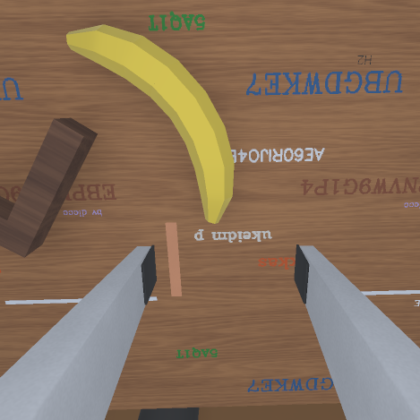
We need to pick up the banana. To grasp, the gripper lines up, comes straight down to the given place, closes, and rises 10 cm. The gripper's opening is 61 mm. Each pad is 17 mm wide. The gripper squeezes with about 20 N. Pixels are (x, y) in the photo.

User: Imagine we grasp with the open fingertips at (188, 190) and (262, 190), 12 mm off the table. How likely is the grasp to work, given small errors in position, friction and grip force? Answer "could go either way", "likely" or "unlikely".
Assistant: could go either way
